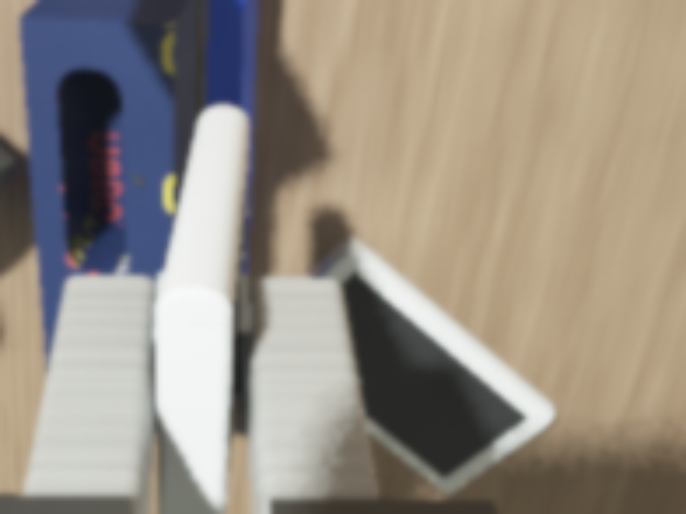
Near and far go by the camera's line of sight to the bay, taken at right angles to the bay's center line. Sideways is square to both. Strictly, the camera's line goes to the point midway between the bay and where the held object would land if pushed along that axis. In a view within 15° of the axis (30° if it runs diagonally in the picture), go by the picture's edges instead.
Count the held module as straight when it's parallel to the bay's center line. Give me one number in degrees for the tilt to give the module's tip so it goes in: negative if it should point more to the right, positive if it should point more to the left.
-3°
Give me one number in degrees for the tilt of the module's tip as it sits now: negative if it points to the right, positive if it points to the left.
+3°
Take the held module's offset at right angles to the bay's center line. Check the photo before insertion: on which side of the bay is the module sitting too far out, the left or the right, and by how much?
The right, 23.7 mm
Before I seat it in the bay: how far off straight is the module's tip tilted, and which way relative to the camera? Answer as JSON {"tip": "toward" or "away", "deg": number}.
{"tip": "away", "deg": 5}
